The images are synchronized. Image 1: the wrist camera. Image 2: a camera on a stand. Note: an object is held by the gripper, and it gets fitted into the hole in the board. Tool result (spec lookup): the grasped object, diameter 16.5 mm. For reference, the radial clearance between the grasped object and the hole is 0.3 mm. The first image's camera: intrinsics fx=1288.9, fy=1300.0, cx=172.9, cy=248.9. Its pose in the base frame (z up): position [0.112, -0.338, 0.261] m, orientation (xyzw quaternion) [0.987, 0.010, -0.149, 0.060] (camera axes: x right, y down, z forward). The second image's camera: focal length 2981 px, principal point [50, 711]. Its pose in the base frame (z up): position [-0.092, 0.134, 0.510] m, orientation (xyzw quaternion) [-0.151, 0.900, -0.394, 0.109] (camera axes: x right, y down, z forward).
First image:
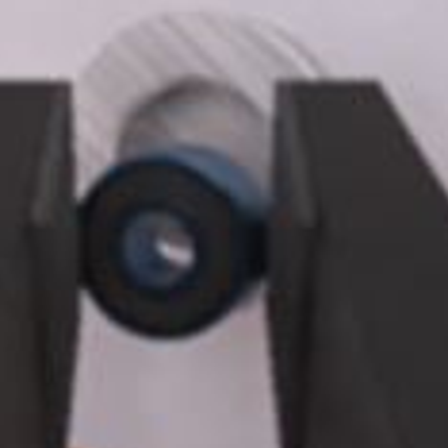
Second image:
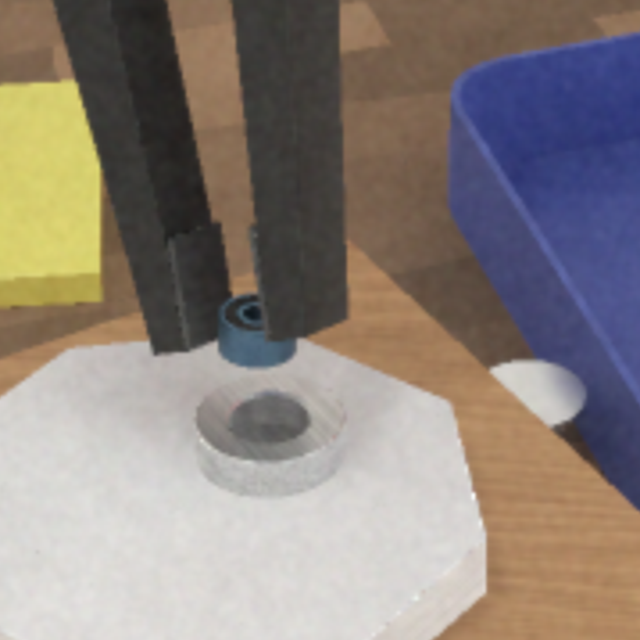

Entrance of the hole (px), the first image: [190, 168]
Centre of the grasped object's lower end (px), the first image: [188, 233]
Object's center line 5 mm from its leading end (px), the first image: [170, 242]
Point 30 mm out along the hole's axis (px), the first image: [84, 190]
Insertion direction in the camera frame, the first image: [0.29, -0.12, 0.95]
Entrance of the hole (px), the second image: [269, 416]
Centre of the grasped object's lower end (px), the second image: [257, 346]
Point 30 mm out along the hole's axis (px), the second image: [264, 297]
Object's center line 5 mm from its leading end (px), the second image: [257, 326]
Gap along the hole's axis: 13.6 mm
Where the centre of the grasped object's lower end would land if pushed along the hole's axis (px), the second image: [259, 400]
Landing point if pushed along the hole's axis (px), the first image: [226, 219]
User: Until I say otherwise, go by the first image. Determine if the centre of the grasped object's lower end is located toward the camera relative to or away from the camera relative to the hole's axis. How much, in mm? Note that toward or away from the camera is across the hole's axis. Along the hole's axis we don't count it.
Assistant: Toward, 2.3 mm
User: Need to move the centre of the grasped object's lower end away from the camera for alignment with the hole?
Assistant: Yes
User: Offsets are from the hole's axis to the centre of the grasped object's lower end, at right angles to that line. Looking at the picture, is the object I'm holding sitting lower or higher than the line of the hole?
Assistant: lower
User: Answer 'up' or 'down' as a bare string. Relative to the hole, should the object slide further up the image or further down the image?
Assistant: up
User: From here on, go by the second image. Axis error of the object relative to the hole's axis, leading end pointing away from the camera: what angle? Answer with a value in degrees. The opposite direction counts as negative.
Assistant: -3
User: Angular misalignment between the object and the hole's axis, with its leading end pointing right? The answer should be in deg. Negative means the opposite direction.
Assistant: -3
